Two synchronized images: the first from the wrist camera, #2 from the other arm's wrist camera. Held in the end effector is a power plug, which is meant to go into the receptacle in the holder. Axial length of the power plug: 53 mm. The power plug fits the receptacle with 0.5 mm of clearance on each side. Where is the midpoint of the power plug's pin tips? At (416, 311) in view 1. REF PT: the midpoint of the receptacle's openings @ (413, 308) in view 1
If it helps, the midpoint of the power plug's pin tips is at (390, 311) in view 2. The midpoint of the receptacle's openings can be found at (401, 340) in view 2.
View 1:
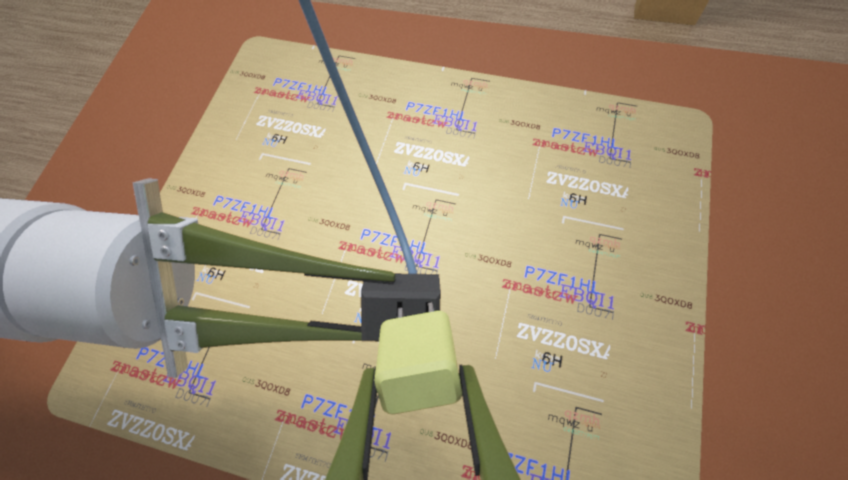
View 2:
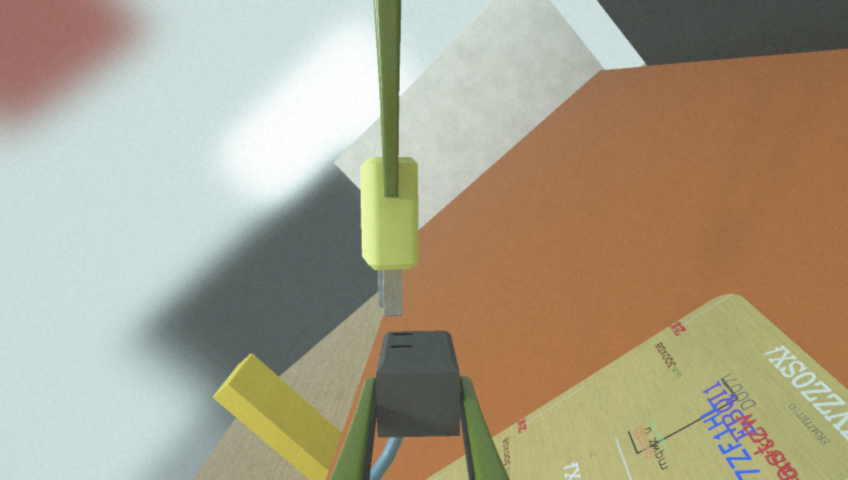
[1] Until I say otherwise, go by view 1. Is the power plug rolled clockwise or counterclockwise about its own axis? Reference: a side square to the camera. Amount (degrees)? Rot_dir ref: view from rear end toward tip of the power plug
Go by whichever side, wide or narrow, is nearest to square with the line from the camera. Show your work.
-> Across its tip, its midline runs from (400, 314) to (433, 308)
Square to the camera, that would run from (399, 312) to (433, 311)
So it's rolled about 10° counterclockwise
Answer: 10 deg counterclockwise
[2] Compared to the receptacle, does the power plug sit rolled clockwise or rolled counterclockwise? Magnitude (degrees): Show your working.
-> Across its tip, its midline runs from (400, 314) to (433, 308)
Matched to the receptacle, that would run from (399, 311) to (433, 311)
So it's rolled about 12° counterclockwise
Answer: 12 deg counterclockwise
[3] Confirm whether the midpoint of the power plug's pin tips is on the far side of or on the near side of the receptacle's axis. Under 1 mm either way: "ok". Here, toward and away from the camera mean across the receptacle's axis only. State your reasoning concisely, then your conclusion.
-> View 1: tip at (416, 311), receptacle at (413, 308)
View 2: tip at (390, 311), receptacle at (401, 340)
Let g be the gap along the axis, d the offset away from view 1's camera, and s the offset to the right in view 1
s ≈ 1.3 mm
In view 1 it looks 1.1 mm out along the axis: 0.46 g + 0.89 d - 0.01 s = 1.1
In view 2 it looks 10.1 mm out along the axis: 0.94 g - 0.01 d + 0.33 s = 10.1
Solving: g = 10.2 mm, d = -4.0 mm
Answer: near side
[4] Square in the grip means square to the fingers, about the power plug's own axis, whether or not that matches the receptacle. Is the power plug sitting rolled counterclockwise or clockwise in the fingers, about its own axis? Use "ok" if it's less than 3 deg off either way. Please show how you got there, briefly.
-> Across its tip, its midline runs from (400, 314) to (433, 308)
Square in the fingers, that would run from (399, 312) to (433, 311)
So it's rolled about 10° counterclockwise
Answer: counterclockwise
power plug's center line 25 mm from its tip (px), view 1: (417, 343)
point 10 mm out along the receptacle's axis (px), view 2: (401, 312)
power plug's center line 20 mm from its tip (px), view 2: (389, 255)
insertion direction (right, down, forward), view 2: [0.01, 0.99, 0.13]
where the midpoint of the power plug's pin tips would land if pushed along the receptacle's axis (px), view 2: (390, 338)
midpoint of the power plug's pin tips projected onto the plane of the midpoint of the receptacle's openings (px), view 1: (417, 300)
